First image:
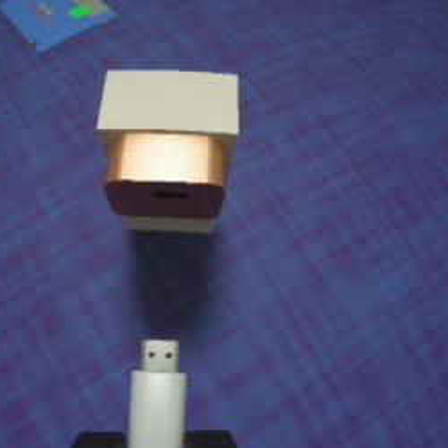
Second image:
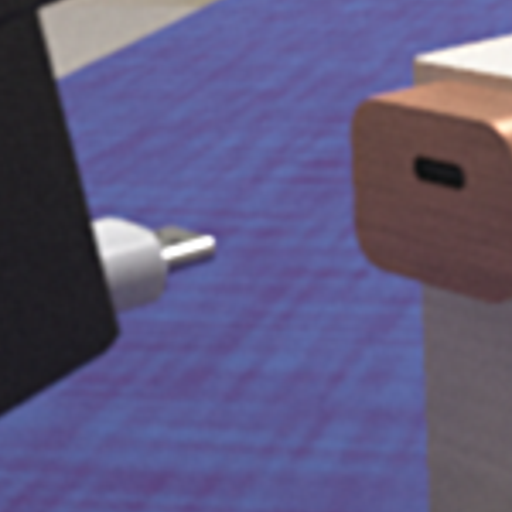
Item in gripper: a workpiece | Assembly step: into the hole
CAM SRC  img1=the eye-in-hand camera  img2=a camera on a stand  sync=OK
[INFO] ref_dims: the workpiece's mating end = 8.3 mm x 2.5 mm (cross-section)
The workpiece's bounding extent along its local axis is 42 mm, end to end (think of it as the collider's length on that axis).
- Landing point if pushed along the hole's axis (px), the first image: (169,195)

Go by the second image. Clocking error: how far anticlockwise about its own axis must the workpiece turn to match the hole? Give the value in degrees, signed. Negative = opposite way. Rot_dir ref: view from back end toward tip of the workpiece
0

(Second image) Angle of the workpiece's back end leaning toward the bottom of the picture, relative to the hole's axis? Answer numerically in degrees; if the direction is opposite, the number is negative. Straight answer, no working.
0
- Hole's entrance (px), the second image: (438,172)
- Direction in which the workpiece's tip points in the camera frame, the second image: [0.68, -0.14, 0.72]
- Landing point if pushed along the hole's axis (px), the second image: (437,172)
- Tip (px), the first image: (161,340)
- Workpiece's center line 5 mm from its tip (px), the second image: (151,254)

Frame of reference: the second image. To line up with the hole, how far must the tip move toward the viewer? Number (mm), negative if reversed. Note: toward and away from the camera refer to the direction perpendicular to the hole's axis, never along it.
0

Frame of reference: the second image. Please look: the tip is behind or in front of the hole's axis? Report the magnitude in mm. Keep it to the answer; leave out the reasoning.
0 mm
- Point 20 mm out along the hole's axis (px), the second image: (305,211)
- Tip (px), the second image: (192,242)

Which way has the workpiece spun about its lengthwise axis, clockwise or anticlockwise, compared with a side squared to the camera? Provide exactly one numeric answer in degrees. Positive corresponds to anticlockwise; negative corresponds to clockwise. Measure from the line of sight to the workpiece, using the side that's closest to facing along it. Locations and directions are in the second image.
-20
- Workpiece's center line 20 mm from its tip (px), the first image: (156,431)
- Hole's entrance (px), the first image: (171,195)
